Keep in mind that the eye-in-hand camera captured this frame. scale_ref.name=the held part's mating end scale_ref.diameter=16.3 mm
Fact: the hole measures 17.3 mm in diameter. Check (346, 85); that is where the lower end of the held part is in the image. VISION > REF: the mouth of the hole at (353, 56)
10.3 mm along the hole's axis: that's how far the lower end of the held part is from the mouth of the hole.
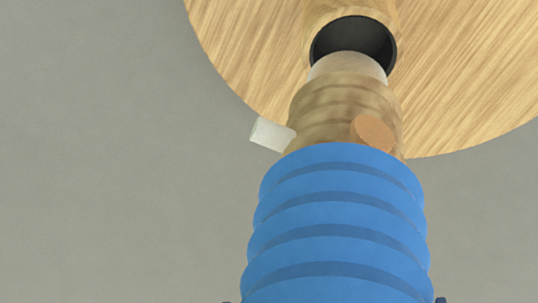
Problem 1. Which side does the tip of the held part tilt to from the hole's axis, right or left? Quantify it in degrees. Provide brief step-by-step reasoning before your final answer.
Tip at (346, 85)
30 mm back along its center line: (341, 192)
If it were straight, that would be at (355, 192)
The difference has a component of 14.2 px left
At about 6.27 px/mm, that's 14.2 / 6.27 = 2.3 mm
Its back end leans asin(2.3 / 30) = 4° that way, so its tip points right
Answer: right, 4°
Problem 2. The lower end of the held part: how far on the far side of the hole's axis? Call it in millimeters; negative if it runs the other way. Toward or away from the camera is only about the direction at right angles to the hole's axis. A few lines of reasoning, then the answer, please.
Tip at (346, 85), hole at (353, 56)
Gap along the axis ≈ 10.3 mm
Pushed straight in, it lands at (344, 57)
Its miss has a component of 0.4 px away from the camera
Scale that way ≈ 4.13 px/mm
Offset = 0.4 / 4.13 = 0.1 mm
Answer: +0.1
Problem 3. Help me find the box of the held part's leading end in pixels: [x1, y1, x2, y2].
[308, 50, 385, 116]
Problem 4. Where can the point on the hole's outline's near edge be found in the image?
(349, 18)
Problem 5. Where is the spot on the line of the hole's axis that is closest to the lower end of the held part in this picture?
(355, 83)
